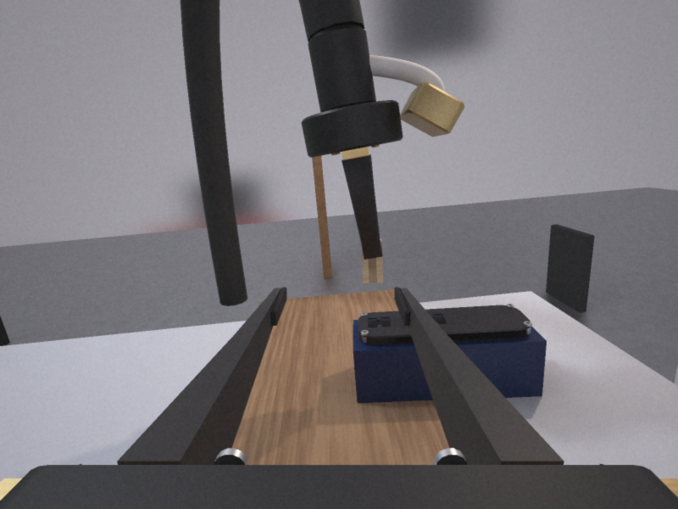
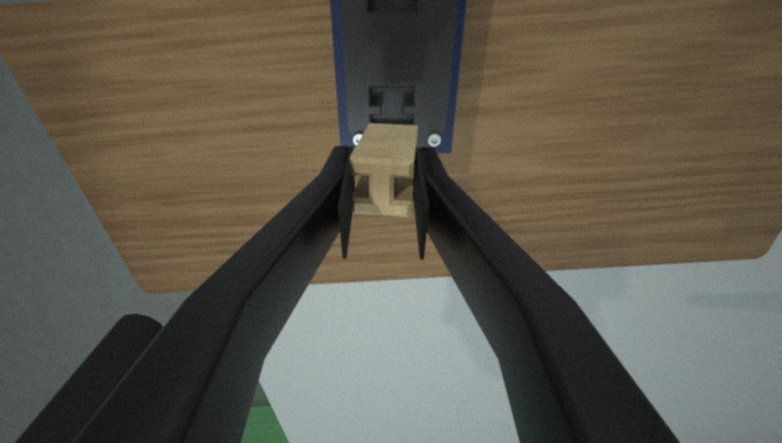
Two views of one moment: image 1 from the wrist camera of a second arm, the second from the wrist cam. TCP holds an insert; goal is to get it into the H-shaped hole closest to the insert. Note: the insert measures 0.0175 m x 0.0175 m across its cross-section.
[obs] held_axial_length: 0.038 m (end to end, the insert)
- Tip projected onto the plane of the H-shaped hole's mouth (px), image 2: (391, 118)

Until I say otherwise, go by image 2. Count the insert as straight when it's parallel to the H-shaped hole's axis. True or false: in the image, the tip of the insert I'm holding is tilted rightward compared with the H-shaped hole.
True

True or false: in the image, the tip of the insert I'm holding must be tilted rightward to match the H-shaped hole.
False
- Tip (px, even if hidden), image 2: (393, 147)
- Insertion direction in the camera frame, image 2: [-0.01, -0.52, 0.85]
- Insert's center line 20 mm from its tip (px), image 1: (372, 259)
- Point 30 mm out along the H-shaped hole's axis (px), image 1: (377, 291)
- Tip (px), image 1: (372, 281)

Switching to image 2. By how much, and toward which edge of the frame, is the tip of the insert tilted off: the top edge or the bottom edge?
2° toward the bottom edge
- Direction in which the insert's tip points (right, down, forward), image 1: [0.05, 0.98, 0.17]
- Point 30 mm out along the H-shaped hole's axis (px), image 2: (392, 129)

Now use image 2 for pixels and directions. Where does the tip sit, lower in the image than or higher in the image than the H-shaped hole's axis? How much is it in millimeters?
Lower, 3.7 mm

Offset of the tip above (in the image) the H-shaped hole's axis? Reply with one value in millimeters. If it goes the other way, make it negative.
-3.7

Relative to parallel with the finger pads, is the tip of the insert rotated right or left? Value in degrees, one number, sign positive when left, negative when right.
-6
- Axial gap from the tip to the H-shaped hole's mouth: 39.4 mm
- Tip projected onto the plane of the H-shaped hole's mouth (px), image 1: (375, 322)
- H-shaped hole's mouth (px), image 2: (391, 110)
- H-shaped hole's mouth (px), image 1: (379, 321)

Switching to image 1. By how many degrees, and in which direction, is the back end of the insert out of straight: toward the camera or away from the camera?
6°, away from the camera

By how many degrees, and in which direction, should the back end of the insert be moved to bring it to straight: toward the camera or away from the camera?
6°, toward the camera
